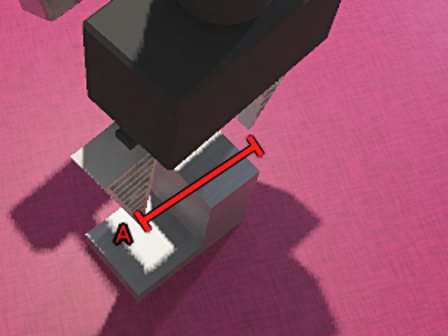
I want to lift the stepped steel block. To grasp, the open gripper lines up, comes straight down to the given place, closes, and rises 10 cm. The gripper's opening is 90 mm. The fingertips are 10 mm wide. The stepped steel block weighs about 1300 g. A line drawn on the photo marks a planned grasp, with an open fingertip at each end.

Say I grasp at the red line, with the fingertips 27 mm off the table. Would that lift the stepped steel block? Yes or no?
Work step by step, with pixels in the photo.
Open fingertips: (142, 221) and (255, 146)
Way in: clear.
The fingers overlap it by 42 mm from their tips.
Width at the pads: 37 mm
Once gripped, the pads press on it head-on.
Weight: about 1300 g
Center of mass: (188, 197), 10 mm horizontally from the middle of where it's gripped
The pads can hold that.
Answer: Yes
